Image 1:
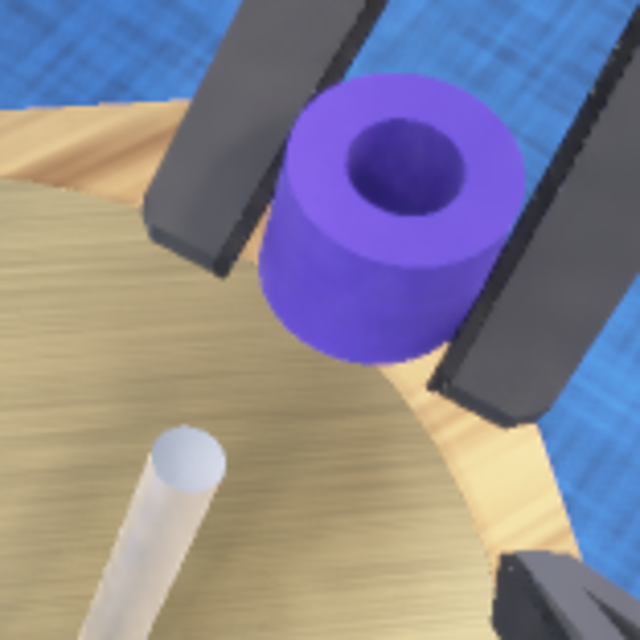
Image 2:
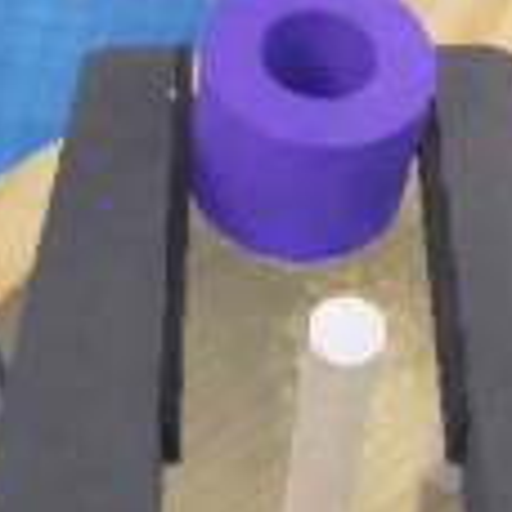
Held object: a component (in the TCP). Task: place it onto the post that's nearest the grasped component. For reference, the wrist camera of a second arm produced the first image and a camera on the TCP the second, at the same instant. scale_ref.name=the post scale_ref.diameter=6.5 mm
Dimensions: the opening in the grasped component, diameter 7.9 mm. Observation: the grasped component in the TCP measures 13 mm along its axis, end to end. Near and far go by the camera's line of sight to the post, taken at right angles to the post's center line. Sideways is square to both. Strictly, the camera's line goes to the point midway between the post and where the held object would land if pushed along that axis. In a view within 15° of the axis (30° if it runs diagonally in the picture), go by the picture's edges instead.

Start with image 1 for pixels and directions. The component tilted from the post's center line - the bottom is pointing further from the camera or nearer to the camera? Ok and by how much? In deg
further, 4 deg

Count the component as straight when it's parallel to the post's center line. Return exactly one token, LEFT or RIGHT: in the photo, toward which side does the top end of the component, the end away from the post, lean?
LEFT

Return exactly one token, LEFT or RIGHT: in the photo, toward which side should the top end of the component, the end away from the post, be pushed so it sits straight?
RIGHT

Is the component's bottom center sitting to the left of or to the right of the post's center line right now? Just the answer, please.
right
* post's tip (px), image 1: [188, 459]
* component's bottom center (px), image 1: [366, 273]
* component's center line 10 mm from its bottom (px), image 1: [394, 195]
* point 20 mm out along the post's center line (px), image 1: [240, 337]
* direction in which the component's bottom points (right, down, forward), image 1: [0.01, 0.46, 0.89]
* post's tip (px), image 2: [347, 330]
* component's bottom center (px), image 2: [295, 174]
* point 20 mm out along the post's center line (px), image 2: [368, 208]
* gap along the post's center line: 2.98 cm
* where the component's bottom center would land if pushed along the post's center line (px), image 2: [274, 363]
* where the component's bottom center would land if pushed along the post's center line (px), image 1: [268, 465]
